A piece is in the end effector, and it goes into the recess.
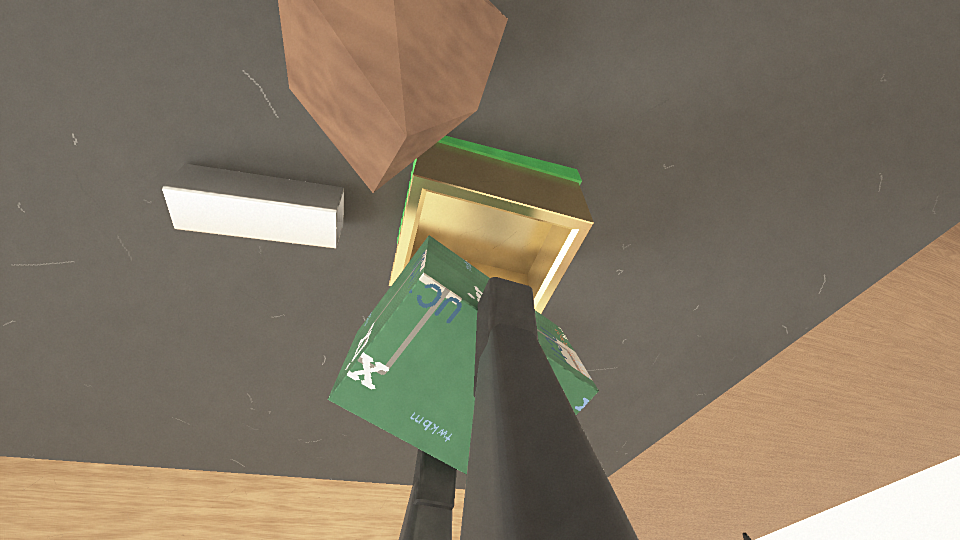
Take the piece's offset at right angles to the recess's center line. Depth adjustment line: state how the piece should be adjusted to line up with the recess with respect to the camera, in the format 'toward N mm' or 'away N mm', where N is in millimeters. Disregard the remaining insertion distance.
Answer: toward 2.2 mm
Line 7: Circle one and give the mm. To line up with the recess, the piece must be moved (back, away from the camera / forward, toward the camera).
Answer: Forward, toward the camera, 2.2 mm
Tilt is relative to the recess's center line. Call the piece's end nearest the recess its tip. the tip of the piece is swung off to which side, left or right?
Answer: left
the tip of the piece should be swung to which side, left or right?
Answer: right
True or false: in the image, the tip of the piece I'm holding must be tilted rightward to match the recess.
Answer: True
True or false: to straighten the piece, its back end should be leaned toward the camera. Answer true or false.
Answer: false
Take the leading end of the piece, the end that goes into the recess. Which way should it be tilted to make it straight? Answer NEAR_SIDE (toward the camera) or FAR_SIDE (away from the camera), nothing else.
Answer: NEAR_SIDE
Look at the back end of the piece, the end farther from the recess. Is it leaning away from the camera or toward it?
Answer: Toward it
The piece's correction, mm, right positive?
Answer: 8.1 mm
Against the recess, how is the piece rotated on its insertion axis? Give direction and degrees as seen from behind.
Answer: Clockwise 22°
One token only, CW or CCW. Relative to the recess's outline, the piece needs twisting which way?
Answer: CCW
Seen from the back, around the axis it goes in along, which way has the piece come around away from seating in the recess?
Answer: Clockwise
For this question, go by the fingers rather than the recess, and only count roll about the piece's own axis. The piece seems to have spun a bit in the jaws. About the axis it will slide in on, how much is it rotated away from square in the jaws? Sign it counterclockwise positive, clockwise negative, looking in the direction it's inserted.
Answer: -20°
